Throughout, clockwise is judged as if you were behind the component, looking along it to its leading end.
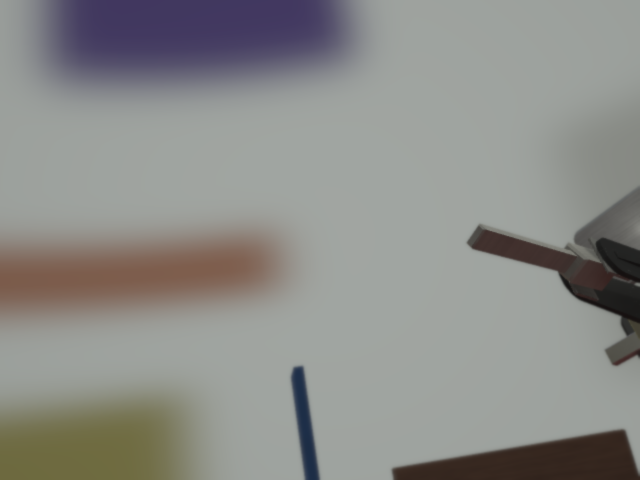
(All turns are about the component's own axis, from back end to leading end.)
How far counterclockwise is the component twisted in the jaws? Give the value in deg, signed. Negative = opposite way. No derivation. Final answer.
-18

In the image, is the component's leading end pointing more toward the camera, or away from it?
toward
